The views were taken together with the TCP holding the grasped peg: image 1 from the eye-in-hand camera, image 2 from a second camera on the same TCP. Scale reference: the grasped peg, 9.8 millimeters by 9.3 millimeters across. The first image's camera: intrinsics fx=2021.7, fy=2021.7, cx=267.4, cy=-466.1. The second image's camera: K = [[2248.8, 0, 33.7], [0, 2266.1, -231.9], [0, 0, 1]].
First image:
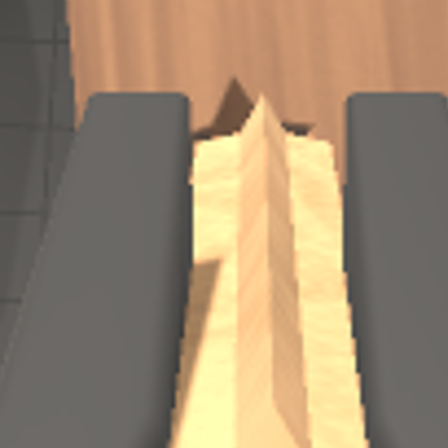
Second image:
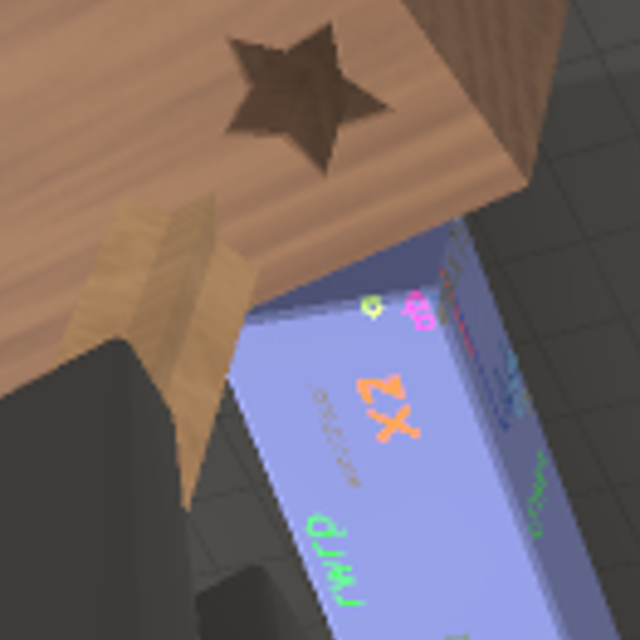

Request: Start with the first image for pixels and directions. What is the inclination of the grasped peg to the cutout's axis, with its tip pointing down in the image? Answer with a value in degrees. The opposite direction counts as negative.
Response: -4
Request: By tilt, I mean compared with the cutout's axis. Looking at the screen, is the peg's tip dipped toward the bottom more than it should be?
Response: No
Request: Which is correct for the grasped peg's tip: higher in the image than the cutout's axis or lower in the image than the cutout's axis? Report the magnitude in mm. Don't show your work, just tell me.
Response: Higher, 3 mm
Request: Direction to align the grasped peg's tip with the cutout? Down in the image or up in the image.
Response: Down
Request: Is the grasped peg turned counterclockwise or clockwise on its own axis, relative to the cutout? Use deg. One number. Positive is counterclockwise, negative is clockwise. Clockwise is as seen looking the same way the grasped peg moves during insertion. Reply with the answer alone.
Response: -6
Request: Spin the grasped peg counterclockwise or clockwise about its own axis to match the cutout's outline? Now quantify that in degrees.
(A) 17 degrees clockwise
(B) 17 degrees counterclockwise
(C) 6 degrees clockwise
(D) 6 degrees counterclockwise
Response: D
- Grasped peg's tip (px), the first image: [263, 165]
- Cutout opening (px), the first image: [241, 160]
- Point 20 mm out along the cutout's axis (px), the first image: [237, 203]
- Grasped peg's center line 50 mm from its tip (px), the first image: [270, 410]
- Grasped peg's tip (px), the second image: [180, 252]
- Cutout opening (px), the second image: [300, 96]
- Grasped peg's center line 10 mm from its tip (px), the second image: [147, 341]
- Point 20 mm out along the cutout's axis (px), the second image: [236, 253]
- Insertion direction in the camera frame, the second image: [0.31, -0.37, 0.88]
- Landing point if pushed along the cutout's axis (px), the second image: [253, 87]
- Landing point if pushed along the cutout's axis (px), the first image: [263, 124]
